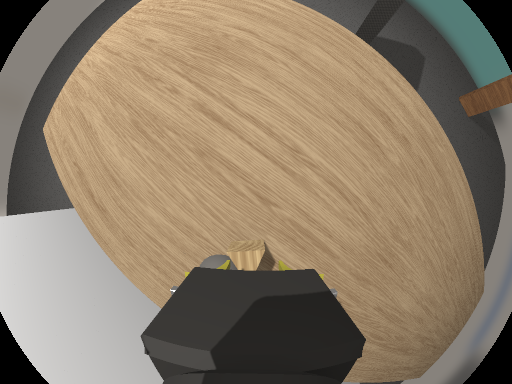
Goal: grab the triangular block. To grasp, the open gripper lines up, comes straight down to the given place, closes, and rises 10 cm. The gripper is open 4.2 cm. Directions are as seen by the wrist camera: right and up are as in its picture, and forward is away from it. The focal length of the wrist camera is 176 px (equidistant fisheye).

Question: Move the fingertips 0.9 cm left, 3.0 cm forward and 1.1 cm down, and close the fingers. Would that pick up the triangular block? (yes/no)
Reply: yes

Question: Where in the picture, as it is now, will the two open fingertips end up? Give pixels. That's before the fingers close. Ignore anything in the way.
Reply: (226, 260) and (265, 262)

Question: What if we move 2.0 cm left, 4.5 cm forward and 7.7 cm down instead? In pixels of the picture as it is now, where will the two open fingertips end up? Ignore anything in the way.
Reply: (222, 301) and (255, 303)

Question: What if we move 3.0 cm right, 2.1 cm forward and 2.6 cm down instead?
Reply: (263, 277) and (303, 276)

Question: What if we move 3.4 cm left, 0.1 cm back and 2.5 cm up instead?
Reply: (191, 234) and (239, 236)

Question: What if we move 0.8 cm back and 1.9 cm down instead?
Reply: (230, 285) and (278, 286)
